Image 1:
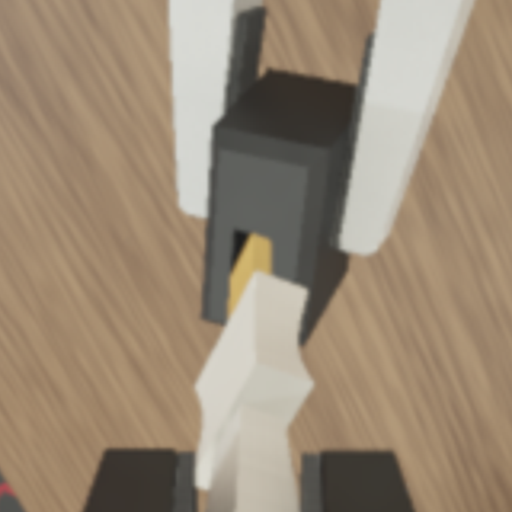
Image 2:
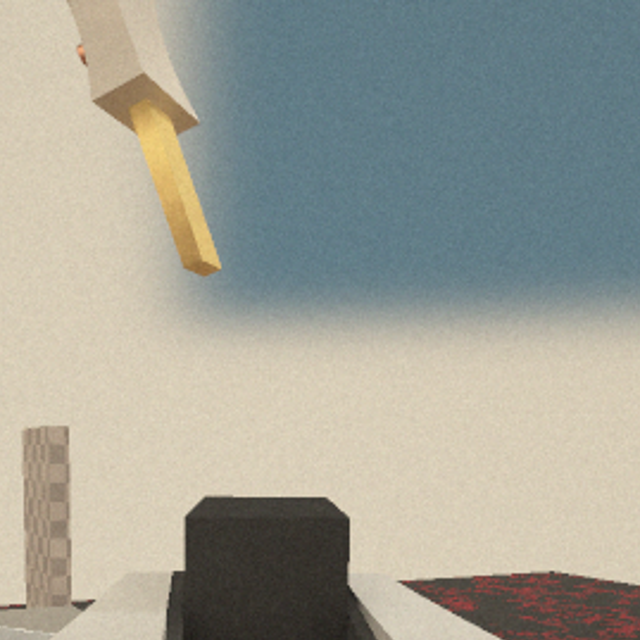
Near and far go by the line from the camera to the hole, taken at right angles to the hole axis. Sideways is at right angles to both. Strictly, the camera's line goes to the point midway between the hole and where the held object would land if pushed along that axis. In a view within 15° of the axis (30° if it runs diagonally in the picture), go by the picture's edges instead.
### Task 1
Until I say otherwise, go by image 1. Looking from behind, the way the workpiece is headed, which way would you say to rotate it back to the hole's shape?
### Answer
Counterclockwise.
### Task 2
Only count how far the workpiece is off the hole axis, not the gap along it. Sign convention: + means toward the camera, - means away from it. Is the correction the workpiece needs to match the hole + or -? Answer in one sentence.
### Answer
The correction is -.
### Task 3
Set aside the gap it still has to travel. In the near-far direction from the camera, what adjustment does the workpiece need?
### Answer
Move it farther from the camera.
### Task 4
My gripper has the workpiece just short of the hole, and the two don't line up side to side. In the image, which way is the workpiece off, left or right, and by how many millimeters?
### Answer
Right, 1.4 mm
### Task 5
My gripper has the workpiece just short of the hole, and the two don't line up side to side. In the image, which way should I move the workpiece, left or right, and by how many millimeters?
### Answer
Left, 1.4 mm
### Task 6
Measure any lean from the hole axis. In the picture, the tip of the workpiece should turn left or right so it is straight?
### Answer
right
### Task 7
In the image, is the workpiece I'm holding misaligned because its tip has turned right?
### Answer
No
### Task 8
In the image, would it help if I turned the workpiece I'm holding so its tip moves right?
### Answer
Yes
